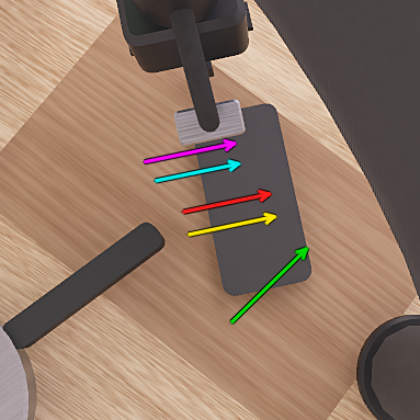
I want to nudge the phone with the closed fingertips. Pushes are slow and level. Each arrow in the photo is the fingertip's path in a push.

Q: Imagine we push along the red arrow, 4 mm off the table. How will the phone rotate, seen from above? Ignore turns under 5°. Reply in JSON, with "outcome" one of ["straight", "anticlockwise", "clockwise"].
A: {"outcome": "straight"}
